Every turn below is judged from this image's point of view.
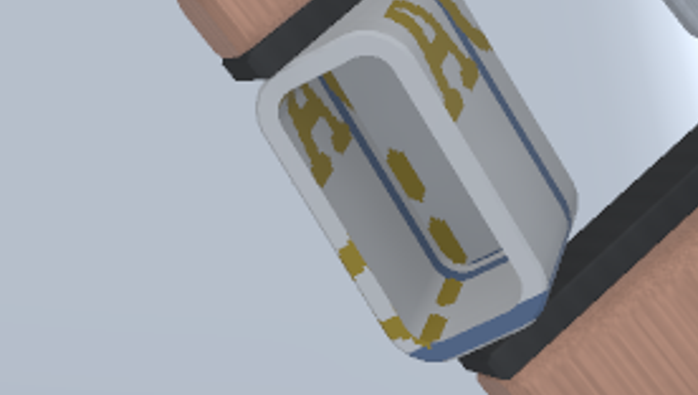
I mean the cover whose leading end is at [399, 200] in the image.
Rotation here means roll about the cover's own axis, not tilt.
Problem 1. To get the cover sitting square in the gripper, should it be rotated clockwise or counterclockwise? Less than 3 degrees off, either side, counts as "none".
counterclockwise

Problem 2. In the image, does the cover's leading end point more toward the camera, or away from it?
toward

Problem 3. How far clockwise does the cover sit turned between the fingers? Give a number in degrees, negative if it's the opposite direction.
7
